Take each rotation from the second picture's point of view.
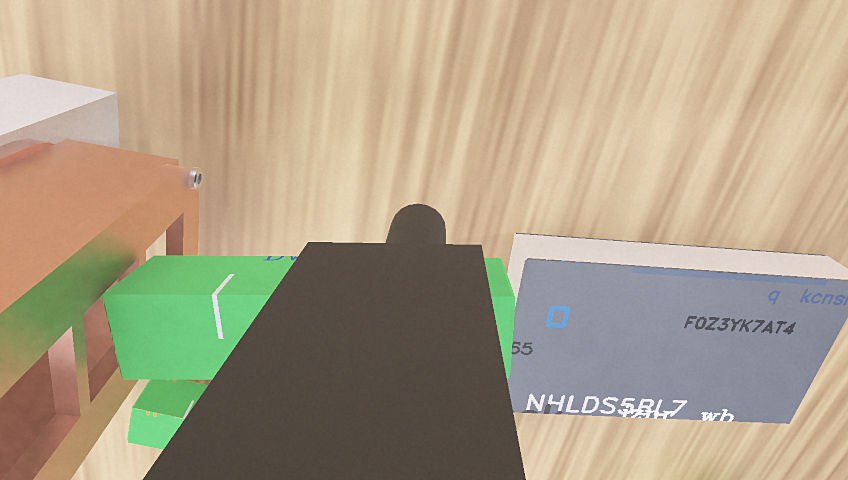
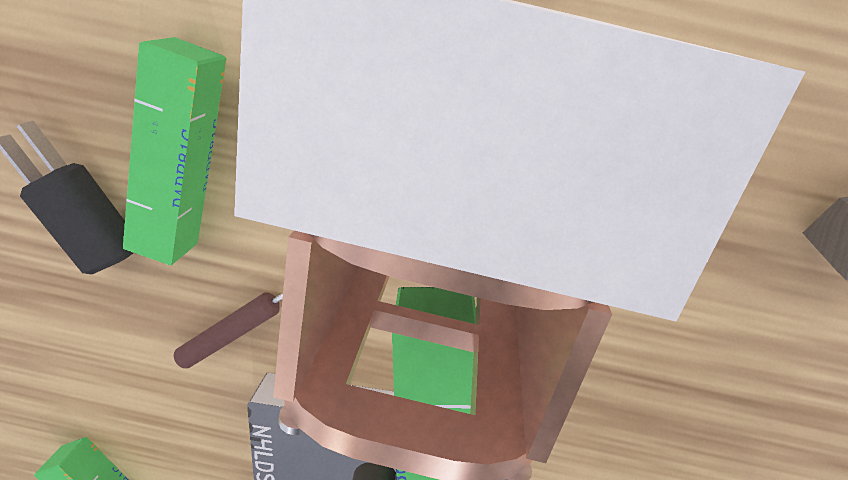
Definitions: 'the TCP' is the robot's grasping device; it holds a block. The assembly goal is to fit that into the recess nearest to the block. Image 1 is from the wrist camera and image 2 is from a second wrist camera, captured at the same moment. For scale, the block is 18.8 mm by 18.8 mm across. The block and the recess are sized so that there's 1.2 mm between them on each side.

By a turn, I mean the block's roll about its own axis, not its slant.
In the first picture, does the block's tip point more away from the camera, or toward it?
Away
